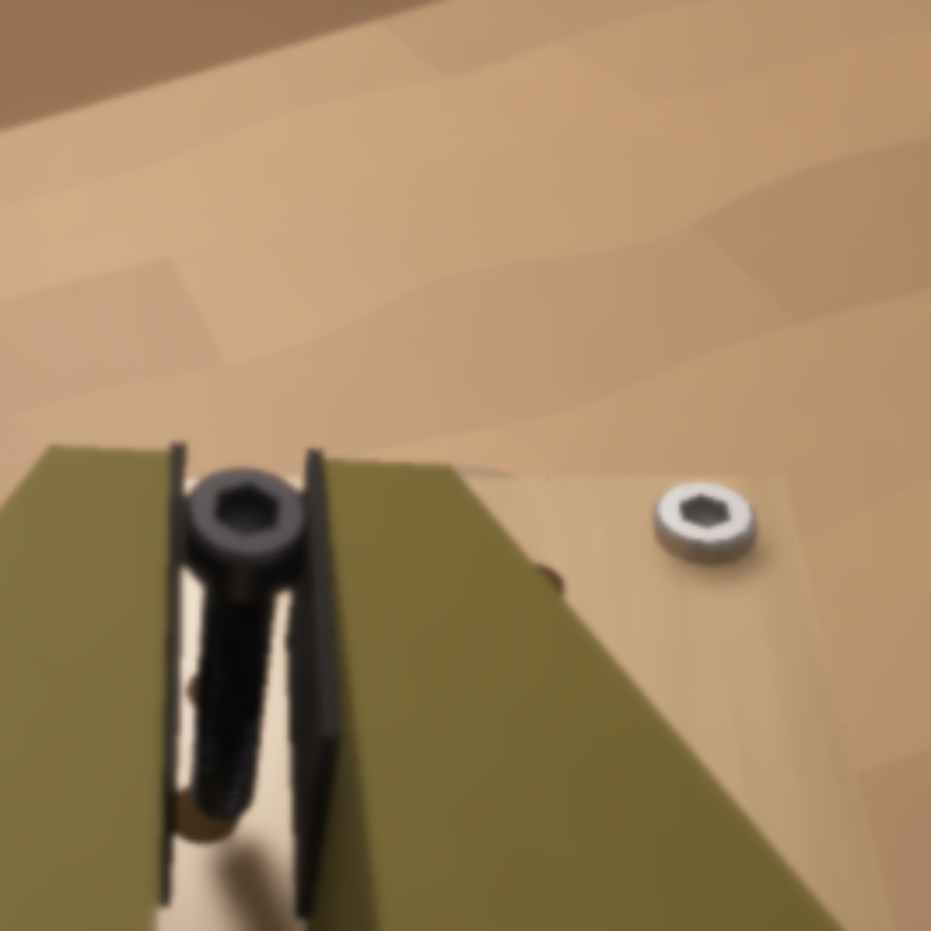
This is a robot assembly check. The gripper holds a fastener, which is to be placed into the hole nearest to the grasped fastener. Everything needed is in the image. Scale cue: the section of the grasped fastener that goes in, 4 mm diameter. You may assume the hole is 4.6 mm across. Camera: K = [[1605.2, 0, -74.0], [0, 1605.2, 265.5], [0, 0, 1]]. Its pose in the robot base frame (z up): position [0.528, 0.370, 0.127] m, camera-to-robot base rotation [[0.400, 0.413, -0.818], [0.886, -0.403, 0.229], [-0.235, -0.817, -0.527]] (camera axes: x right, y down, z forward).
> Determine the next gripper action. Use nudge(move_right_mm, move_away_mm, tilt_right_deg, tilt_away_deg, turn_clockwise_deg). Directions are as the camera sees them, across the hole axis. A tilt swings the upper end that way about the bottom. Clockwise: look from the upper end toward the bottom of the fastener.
nudge(-1.3, 1.0, -9, 8, 0)
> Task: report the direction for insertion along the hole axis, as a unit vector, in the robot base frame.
[0.00, 0.00, -1.00]
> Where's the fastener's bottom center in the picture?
(222, 793)
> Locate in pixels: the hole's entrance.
(203, 812)
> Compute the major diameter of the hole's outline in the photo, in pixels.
76 px
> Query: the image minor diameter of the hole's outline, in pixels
63 px
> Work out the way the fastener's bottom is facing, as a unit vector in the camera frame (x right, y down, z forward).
[0.07, 0.75, 0.65]
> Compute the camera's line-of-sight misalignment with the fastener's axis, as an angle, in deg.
31°
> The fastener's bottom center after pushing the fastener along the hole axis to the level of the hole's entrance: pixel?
(228, 822)
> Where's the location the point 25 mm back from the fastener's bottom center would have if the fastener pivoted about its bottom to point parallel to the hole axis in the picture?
(154, 479)
